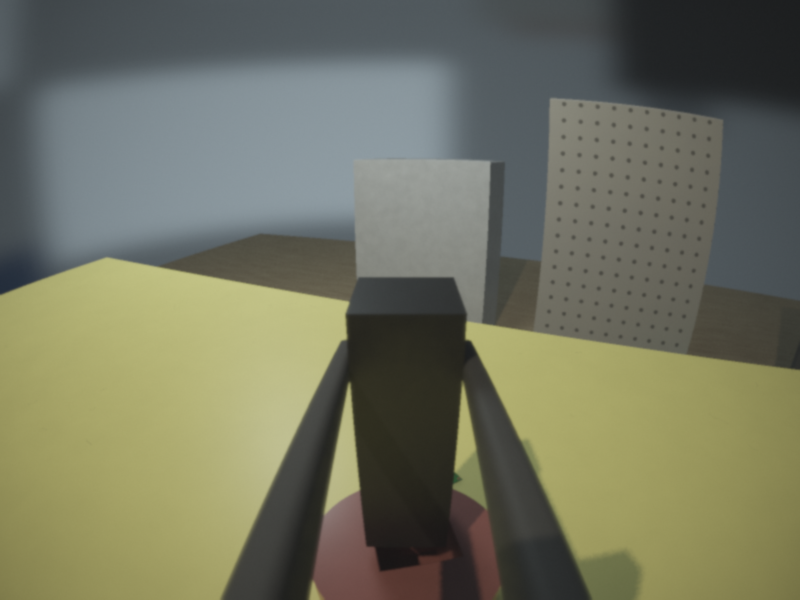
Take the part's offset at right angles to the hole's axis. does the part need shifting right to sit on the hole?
yes

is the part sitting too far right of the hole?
no

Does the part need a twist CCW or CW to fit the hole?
It needs a 12° twist CCW.

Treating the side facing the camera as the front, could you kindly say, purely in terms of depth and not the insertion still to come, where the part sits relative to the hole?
Behind it
